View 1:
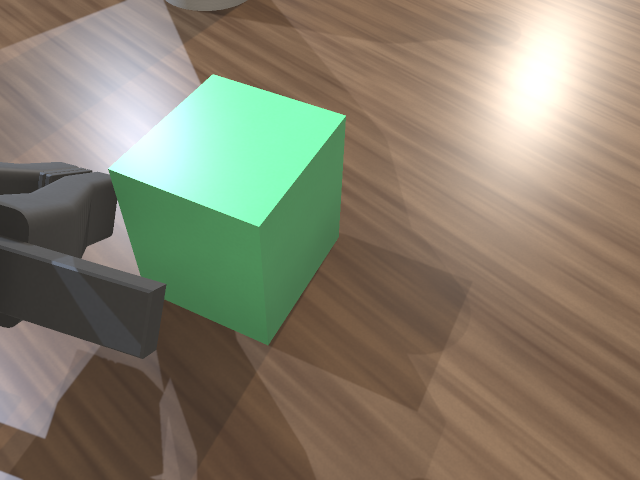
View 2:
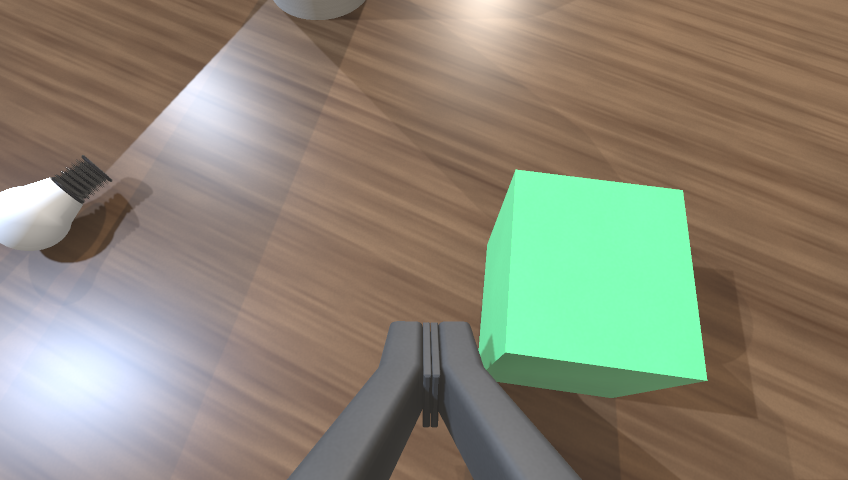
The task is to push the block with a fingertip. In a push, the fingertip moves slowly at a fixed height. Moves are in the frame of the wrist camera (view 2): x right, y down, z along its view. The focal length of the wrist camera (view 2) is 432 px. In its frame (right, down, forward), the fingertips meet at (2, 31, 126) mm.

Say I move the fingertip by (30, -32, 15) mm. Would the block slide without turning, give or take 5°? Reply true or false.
false
